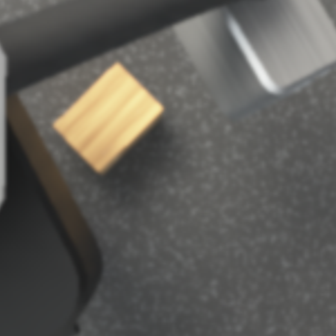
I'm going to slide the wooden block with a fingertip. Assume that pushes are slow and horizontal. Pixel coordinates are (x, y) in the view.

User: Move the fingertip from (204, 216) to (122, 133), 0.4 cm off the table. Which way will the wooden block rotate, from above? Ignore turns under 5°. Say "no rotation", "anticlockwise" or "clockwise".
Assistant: no rotation
